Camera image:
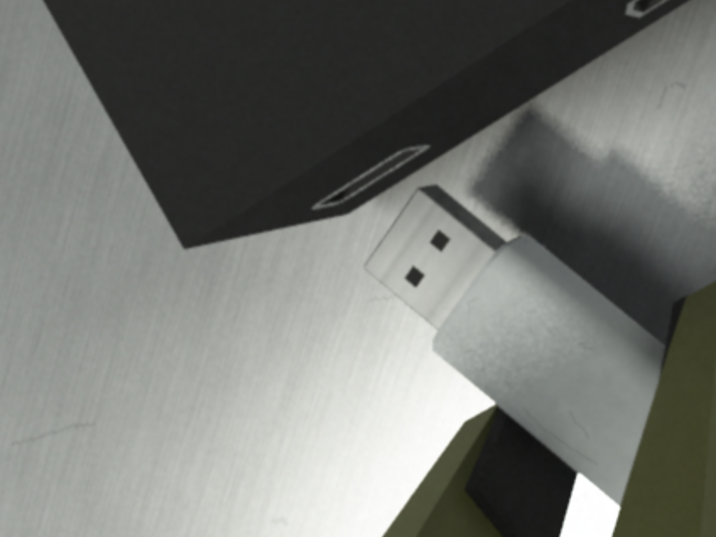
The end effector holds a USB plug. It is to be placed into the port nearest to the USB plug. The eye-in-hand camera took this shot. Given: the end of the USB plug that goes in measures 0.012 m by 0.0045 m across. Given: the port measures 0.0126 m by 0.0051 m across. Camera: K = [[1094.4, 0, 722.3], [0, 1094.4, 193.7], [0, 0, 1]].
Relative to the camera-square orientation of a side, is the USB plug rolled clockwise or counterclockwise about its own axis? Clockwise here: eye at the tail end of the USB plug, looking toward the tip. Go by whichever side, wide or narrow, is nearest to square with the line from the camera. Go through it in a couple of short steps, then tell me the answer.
Across its tip, its midline runs from (371, 264) to (427, 184)
Square to the camera, that would run from (363, 264) to (434, 185)
So it's rolled about 23° counterclockwise
Answer: counterclockwise
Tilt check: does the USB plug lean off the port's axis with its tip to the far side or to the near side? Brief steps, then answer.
If it were straight, the USB plug would be seen about 83° from end-on
It's seen about 73° from end-on
Its tail end leans 83 - 73 = 10° to the near side, so its tip points to the far side
Answer: far side
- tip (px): (399, 225)
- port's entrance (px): (371, 176)
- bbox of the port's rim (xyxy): [317, 148, 424, 205]
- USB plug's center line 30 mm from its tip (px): (598, 390)
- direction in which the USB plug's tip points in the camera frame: [-0.78, -0.62, 0.10]
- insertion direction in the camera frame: [-0.50, -0.87, 0.01]
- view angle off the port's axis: 80°
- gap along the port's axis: 6.4 mm
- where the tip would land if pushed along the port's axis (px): (371, 176)
